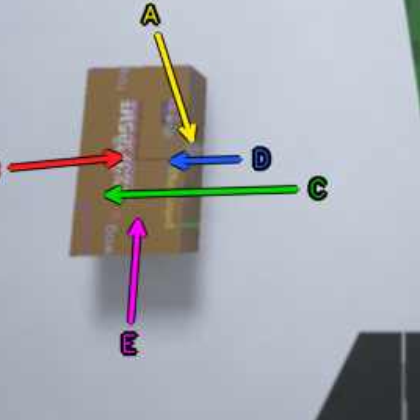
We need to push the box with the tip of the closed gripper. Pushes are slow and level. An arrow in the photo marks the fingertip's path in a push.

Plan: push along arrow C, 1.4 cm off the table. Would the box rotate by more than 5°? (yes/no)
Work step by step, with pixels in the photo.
The push goes from (295, 189) to (107, 195).
In the photo, it goes mostly left.
The center of mass is at (143, 160).
The push's line passes below the center of mass.
Pushing left, below the center of mass, turns it clockwise.
Answer: yes
